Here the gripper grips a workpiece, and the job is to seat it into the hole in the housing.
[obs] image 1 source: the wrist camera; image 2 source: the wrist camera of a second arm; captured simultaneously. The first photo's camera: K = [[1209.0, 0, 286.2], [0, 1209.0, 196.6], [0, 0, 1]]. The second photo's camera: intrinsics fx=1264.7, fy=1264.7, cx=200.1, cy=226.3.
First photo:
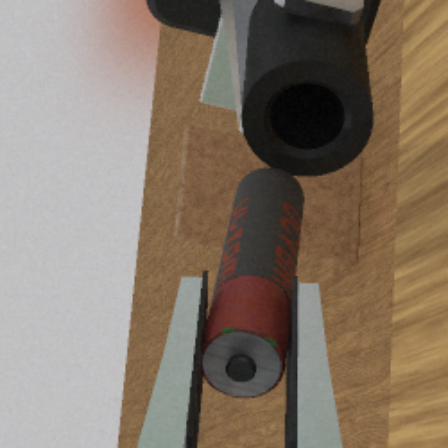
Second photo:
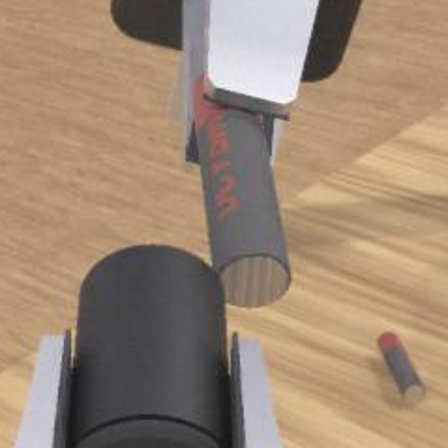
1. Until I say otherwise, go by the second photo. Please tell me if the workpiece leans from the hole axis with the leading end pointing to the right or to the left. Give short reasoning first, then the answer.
Leading end at [253, 282]
30 mm back along its center line: [232, 144]
If it were straight, that would be at [243, 157]
The difference has a component of 11.3 px to the left
At about 6.55 px/mm, that's 11.3 / 6.55 = 1.7 mm
Its rear end leans asin(1.7 / 30) = 3° that way, so its leading end points to the right
So: Right

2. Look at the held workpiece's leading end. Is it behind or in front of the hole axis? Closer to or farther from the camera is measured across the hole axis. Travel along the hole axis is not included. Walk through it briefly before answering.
The second photo: leading end at [253, 282], hole at [152, 301]
The first photo: leading end at [270, 197], hole at [307, 120]
Let g be the gap along the axis, d the offset away from the second photo's camera, and s the offset to the right in the second photo
s ≈ 13.6 mm
In the second photo it looks 2.8 mm out along the axis: 0.65 g - 0.76 d + 0.05 s = 2.8
In the first photo it looks -5.9 mm across the axis (right is positive): 0.94 d - 0.33 s = -5.9
Solving: g = 1.5 mm, d = -1.5 mm
So: In front

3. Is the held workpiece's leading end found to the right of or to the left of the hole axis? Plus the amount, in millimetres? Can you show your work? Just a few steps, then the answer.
Leading end at [253, 282], hole at [152, 301]
Gap along the axis ≈ 1.7 mm
Pushed straight in, it lands at [253, 290]
Its miss has a component of 101.9 px to the right
Scale that way ≈ 7.48 px/mm
Offset = 101.9 / 7.48 = 13.6 mm
So: Right, 13.6 mm
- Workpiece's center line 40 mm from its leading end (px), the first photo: [244, 346]
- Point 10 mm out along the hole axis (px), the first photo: [308, 153]
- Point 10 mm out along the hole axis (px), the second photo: [153, 255]
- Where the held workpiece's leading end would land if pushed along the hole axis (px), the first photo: [270, 191]
